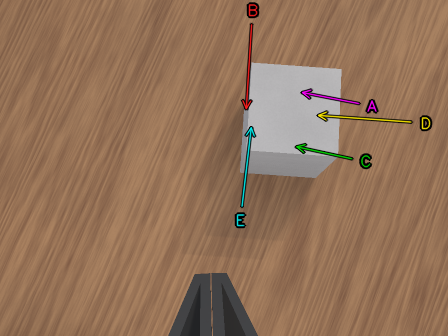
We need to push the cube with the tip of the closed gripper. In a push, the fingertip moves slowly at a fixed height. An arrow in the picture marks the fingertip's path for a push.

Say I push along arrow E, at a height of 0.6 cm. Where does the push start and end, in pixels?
From (242, 206) to (251, 127)

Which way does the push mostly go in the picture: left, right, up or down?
up

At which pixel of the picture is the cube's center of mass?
(286, 125)

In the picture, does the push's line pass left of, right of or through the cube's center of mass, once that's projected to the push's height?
Left of it

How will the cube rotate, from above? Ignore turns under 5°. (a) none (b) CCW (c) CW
c
